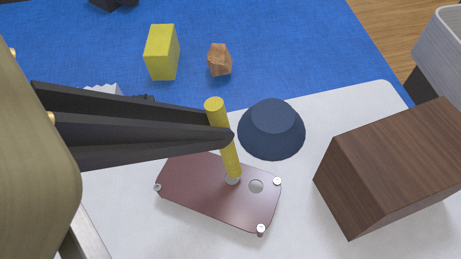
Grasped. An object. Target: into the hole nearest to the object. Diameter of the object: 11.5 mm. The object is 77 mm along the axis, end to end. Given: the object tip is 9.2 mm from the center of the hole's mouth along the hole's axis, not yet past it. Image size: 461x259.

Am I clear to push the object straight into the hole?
No. Swing the object's upper end 6° right and 6° towards the camera, pivoting on its tip. Move the object 2.5 mm left and 0.7 mm towards the camera. Then push it straight in.
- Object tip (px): (234, 171)
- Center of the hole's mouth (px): (232, 177)
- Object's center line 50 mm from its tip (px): (222, 132)
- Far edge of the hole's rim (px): (231, 170)
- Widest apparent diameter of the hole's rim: 15 px
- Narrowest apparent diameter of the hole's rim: 14 px
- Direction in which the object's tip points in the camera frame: [0.16, 0.62, 0.77]
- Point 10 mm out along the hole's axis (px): (231, 172)
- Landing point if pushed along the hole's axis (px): (235, 176)
